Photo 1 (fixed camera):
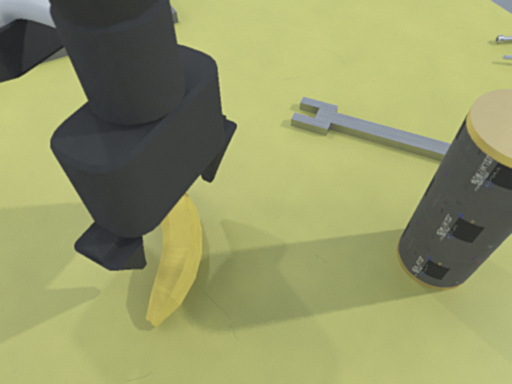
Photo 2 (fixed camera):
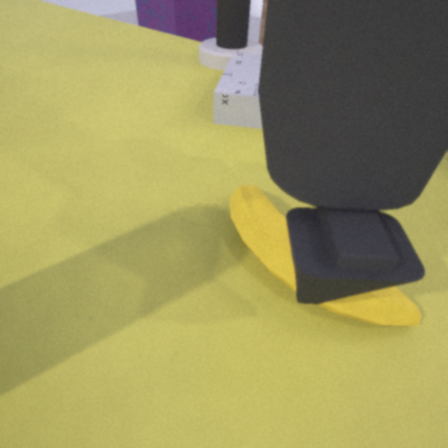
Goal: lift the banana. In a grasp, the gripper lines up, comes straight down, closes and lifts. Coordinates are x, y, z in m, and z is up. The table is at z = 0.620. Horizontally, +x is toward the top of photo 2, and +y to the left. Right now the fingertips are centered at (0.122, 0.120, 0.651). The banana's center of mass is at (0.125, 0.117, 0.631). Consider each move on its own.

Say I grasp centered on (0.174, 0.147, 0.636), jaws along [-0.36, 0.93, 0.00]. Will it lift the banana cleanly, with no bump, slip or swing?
No.

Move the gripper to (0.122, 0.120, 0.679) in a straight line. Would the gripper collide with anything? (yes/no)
no

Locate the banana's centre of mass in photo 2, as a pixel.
(293, 248)
